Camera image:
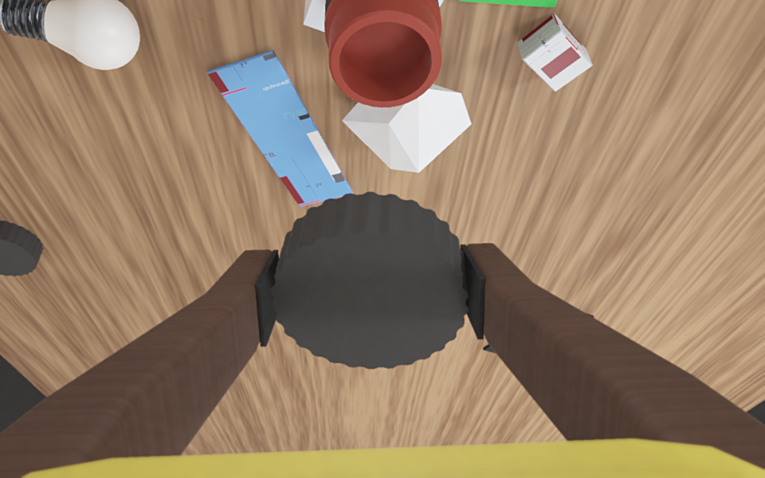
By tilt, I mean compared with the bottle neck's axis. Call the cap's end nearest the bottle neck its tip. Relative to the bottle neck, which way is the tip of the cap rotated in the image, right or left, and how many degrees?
Right, 4 degrees
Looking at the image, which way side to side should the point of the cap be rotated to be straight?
Left
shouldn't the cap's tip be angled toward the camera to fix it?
yes
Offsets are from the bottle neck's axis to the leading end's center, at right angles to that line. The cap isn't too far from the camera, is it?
No, it isn't.
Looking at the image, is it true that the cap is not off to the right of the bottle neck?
Yes
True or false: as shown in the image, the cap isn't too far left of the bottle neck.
False
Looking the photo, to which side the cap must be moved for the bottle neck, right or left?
Right
